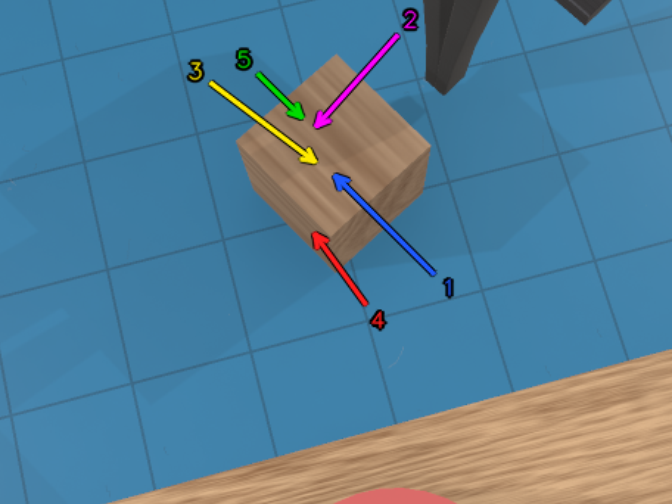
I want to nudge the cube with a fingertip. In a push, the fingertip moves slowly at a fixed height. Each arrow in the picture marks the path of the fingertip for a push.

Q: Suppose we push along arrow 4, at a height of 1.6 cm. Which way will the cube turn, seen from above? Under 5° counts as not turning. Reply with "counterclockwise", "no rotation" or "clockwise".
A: clockwise
